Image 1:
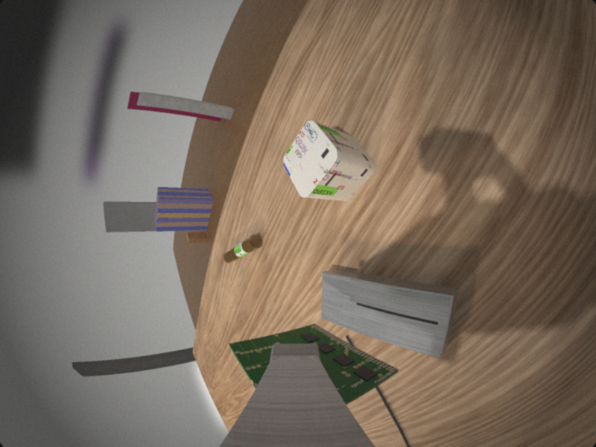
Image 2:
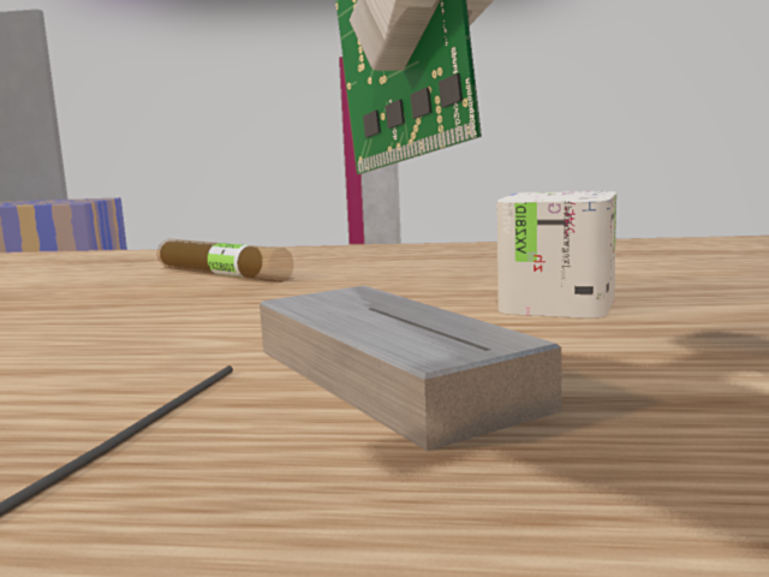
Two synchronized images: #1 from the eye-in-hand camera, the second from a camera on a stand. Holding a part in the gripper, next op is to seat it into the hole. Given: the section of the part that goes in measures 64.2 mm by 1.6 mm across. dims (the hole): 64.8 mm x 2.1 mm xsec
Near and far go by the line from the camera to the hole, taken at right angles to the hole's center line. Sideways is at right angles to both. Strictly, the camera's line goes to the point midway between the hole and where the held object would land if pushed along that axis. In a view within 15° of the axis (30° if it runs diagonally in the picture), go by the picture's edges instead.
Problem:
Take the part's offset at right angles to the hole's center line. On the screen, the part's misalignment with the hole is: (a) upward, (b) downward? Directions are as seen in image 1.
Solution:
(b) downward

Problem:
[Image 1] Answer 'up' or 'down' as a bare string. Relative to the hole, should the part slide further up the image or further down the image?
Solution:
up

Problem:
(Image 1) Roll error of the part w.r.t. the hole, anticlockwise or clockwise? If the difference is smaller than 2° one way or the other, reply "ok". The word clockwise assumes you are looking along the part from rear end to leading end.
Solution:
ok

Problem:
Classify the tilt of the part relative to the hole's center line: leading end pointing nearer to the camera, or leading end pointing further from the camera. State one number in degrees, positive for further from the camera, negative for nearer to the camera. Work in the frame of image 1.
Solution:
-6.3

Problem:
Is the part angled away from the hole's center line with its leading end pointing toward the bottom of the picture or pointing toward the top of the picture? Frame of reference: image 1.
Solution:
down

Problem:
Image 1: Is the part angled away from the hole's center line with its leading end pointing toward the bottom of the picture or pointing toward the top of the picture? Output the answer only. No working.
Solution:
down
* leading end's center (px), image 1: (350, 345)
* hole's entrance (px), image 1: (394, 313)
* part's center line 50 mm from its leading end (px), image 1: (260, 376)
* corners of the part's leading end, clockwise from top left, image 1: (316, 324), (396, 368), (396, 370), (316, 326)
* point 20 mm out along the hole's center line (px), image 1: (379, 323)
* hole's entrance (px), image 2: (421, 326)
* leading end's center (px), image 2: (411, 158)
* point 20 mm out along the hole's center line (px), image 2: (419, 261)
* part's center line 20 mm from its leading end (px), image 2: (403, 87)
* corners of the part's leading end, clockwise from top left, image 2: (358, 173), (474, 138), (479, 138), (363, 173)
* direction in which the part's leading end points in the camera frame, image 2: [0.12, 0.99, 0.07]
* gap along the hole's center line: 50.1 mm
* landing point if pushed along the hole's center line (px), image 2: (417, 327)
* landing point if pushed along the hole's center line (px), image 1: (394, 315)

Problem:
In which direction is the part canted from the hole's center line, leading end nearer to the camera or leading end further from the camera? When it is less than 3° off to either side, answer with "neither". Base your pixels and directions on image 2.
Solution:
nearer

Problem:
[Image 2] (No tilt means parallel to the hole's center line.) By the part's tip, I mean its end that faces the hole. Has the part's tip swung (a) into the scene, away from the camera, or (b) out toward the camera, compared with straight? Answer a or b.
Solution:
b
